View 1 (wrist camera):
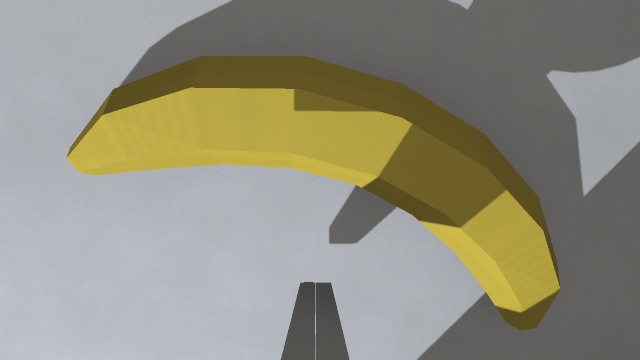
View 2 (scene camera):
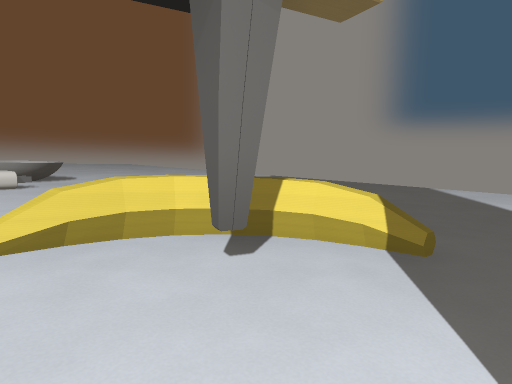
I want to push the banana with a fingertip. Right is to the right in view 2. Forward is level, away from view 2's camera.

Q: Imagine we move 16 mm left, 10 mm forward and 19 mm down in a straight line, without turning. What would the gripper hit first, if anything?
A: The table
